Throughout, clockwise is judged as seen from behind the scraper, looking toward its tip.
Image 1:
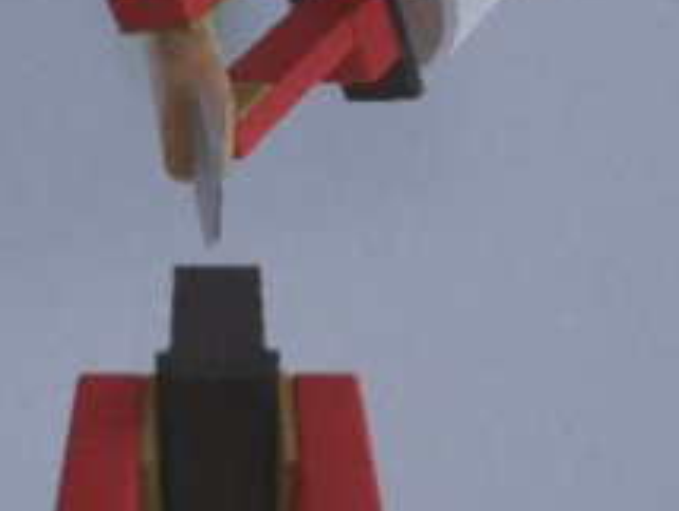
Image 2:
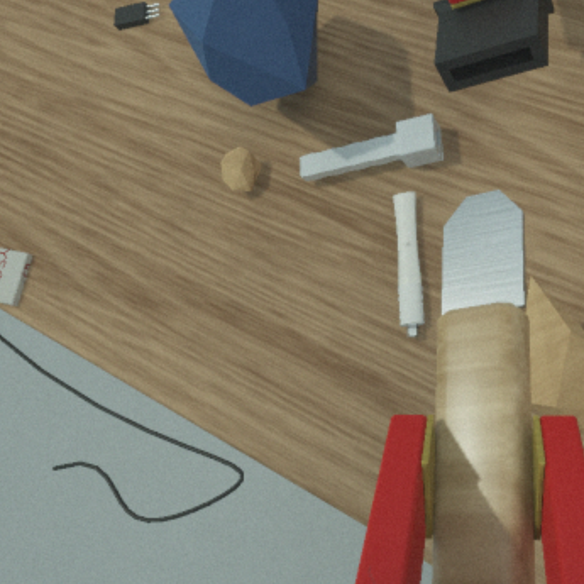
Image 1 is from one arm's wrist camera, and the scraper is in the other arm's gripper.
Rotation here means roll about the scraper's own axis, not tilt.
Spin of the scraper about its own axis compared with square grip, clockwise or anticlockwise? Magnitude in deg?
22° anticlockwise
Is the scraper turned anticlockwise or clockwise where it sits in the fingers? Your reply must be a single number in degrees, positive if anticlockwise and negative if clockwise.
22
